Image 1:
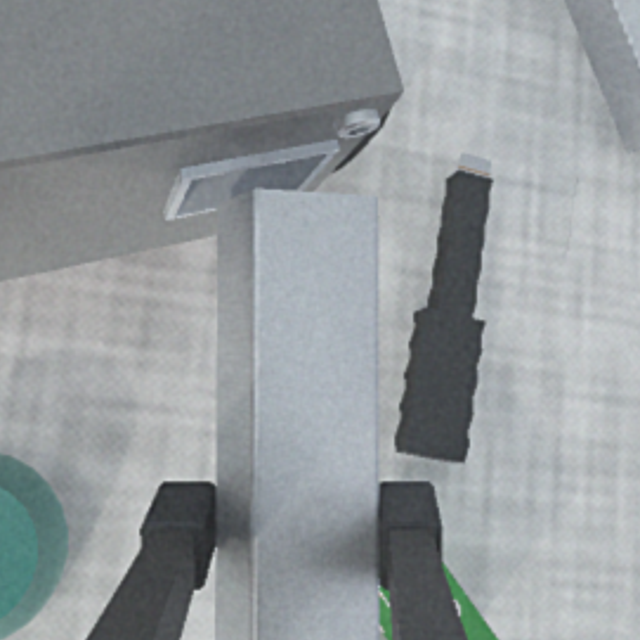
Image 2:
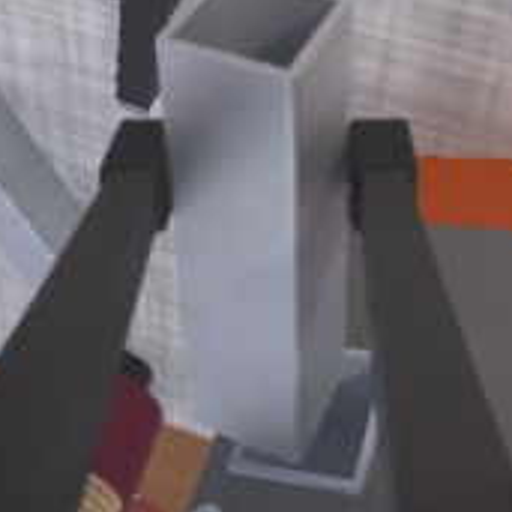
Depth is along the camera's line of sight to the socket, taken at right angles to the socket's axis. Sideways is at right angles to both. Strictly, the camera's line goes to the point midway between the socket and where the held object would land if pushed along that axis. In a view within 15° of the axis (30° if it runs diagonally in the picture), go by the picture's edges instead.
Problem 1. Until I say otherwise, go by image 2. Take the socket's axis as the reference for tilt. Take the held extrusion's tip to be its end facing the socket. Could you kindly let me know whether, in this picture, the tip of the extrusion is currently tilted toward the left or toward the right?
The tip is tilted toward the left.
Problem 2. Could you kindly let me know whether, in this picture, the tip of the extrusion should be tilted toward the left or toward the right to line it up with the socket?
The tip should be tilted toward the right.
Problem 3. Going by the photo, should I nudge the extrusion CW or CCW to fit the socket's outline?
Nudge it 5° CCW.
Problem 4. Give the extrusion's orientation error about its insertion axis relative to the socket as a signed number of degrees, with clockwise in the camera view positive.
5°
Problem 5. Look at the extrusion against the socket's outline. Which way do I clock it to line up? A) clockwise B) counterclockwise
B
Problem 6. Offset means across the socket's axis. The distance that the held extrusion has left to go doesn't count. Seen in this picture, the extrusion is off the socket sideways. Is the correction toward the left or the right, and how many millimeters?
Toward the right, 5 mm
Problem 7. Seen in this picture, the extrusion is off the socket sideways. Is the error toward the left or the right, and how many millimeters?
Toward the left, 5 mm
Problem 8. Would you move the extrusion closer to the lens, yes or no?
Yes
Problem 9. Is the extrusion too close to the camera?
No.
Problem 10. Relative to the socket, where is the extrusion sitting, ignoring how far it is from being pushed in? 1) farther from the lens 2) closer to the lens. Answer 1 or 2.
1
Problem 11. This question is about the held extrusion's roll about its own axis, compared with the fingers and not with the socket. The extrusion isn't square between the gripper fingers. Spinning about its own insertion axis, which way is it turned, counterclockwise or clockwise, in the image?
clockwise
